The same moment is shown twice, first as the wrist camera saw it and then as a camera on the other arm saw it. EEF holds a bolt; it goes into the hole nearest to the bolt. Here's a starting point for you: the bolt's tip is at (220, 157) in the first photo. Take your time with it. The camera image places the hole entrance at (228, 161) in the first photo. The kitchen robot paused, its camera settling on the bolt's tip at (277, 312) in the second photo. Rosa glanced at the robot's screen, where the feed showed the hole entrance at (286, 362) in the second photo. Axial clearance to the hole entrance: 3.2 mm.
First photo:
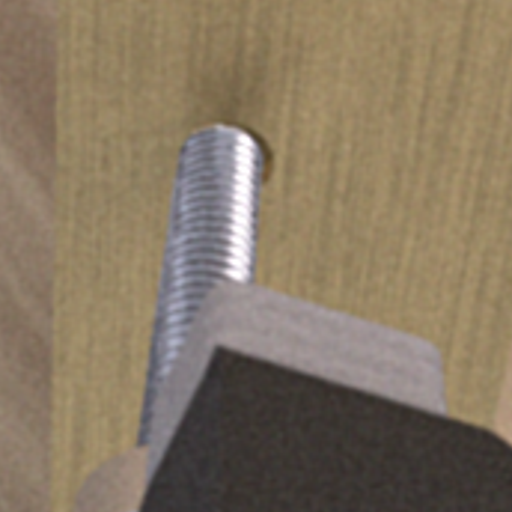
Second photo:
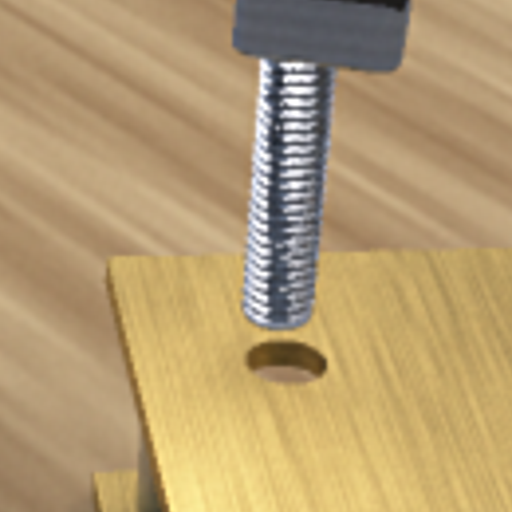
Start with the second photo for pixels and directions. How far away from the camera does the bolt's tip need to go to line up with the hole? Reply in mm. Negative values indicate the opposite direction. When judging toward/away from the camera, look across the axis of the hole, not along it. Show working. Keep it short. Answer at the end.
The second photo: tip at (277, 312), hole at (286, 362)
The first photo: tip at (220, 157), hole at (228, 161)
Let g be the gap along the axis, d the offset away from the second photo's camera, and s the offset to the right in the second photo
s ≈ -1.1 mm
In the second photo it looks 3.9 mm out along the axis: 0.84 g + 0.54 d = 3.9
In the first photo it looks -0.2 mm out along the axis: 0.58 g - 0.79 d + 0.19 s = -0.2
Solving: g = 3.2 mm, d = 2.3 mm
Answer: -2.3
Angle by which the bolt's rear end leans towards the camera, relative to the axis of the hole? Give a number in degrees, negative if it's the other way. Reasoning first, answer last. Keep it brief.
Tip at (277, 312)
20 mm back along its center line: (296, 99)
If it were straight, that would be at (297, 96)
The difference has a component of 3.3 px towards the camera
At about 5.97 px/mm, that's 3.3 / 5.97 = 0.6 mm
Its rear end leans asin(0.6 / 20) = 2° that way, so its tip points away from the camera
Answer: +2
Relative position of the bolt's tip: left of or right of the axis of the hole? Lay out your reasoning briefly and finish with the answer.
Tip at (277, 312), hole at (286, 362)
Gap along the axis ≈ 3.2 mm
Pushed straight in, it lands at (273, 345)
Its miss has a component of 14.0 px left
Scale that way ≈ 12.25 px/mm
Offset = 14.0 / 12.25 = 1.1 mm
Answer: Left
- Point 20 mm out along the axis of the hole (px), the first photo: (212, 348)
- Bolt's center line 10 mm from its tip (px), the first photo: (210, 249)
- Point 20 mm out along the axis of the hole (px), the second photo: (307, 146)
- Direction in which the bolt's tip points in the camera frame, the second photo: [-0.08, 0.84, 0.53]
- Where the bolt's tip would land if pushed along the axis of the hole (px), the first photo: (222, 132)
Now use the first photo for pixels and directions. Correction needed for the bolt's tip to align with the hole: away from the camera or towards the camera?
Away
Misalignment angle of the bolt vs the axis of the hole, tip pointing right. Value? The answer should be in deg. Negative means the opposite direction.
+1
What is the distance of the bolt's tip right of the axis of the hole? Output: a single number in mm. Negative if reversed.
-0.6
